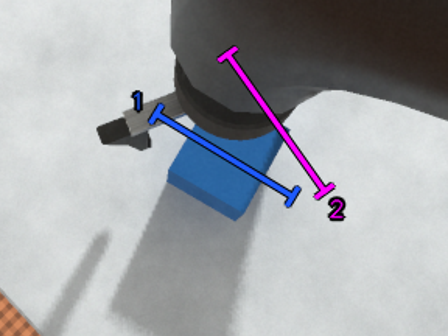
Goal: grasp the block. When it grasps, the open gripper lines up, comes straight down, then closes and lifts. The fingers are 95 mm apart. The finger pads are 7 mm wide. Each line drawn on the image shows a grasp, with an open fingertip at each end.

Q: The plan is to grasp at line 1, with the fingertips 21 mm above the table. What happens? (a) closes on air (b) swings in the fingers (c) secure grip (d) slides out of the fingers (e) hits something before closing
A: c
